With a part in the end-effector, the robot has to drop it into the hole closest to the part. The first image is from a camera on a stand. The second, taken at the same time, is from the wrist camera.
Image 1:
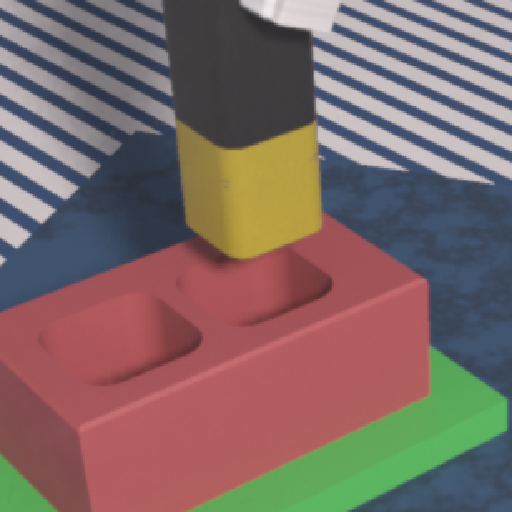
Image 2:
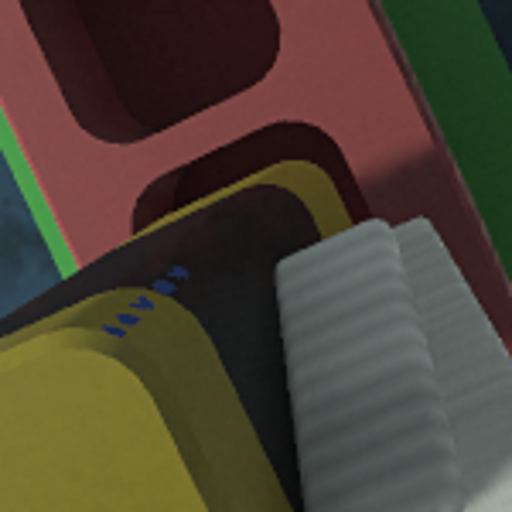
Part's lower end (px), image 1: (254, 225)
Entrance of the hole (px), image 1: (254, 282)
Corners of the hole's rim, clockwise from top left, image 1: (163, 278), (272, 235), (346, 287), (235, 334)
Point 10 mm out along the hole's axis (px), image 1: (250, 237)
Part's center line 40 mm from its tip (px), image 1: (238, 27)
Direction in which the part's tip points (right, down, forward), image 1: [-0.01, 0.80, 0.59]
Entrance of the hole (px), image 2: (263, 255)
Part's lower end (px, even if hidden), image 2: (266, 283)
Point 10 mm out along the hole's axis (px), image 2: (250, 270)
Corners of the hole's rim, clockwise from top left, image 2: (111, 198), (318, 100), (417, 312), (210, 402)
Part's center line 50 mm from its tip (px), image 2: (163, 420)
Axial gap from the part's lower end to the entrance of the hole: 12 mm
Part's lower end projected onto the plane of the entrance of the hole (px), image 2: (279, 265)
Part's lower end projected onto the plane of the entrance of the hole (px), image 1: (258, 277)
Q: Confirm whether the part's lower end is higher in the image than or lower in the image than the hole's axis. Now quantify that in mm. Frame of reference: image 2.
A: Lower, 1 mm
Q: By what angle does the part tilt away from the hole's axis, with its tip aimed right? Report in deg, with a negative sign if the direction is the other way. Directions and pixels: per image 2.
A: +1
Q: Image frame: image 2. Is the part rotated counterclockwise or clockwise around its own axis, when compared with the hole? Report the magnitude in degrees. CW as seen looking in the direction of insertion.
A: 0°
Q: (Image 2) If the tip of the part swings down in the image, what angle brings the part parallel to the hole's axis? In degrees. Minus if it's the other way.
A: 0
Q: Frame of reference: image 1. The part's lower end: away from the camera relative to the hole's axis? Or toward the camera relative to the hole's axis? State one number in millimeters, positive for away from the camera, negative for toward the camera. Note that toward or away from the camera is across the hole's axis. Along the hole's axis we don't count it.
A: +2
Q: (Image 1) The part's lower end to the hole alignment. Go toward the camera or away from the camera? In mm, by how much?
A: Toward, 2 mm
